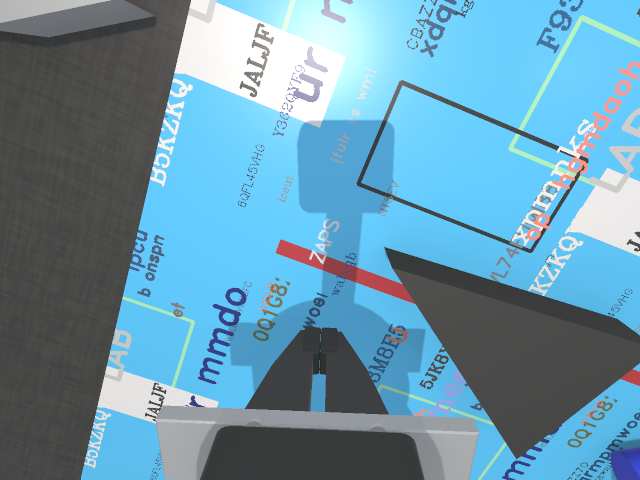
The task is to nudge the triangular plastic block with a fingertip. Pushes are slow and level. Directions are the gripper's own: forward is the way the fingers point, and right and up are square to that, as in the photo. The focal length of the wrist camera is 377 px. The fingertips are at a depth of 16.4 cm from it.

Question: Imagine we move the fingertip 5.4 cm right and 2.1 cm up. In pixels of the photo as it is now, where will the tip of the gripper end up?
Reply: (453, 298)

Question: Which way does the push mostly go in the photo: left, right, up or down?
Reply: right

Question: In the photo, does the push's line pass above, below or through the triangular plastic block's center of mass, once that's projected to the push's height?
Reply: Above it

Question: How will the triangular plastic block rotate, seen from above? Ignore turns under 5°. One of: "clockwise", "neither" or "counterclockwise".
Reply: clockwise

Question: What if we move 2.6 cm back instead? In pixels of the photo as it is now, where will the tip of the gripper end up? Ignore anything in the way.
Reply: (320, 377)

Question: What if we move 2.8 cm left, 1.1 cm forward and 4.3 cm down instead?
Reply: (263, 395)
